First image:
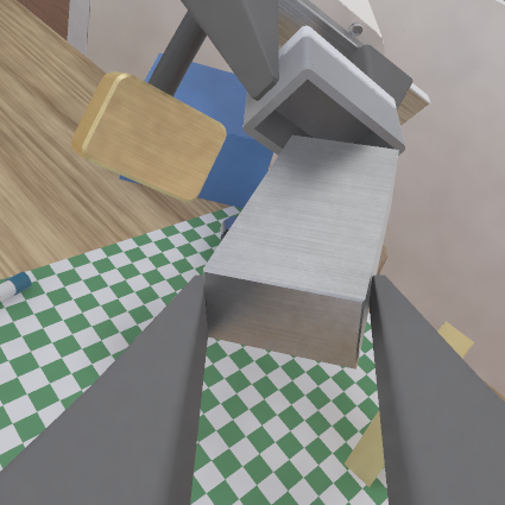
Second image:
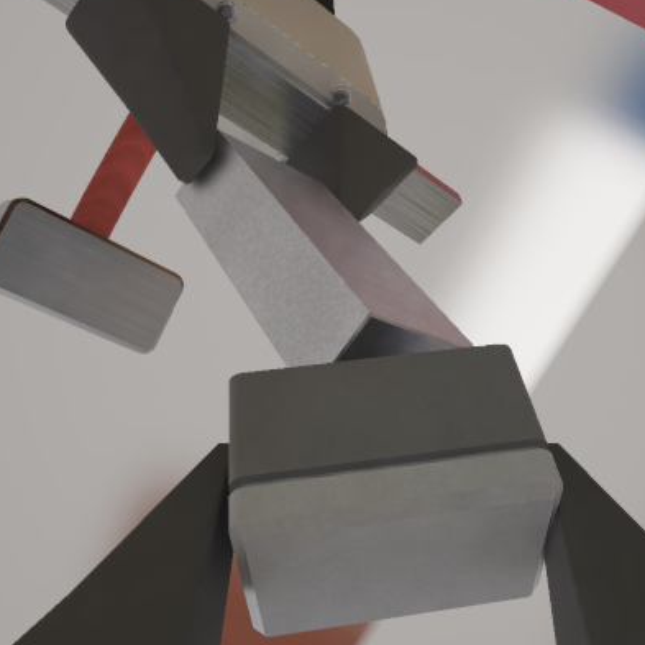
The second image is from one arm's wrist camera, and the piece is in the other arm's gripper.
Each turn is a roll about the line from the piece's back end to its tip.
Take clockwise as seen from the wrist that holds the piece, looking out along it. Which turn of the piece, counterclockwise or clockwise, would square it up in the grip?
Counterclockwise
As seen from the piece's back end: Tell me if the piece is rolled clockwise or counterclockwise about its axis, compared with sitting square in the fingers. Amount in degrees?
Clockwise, 2 degrees
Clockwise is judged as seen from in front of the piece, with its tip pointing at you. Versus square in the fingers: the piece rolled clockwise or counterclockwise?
Counterclockwise
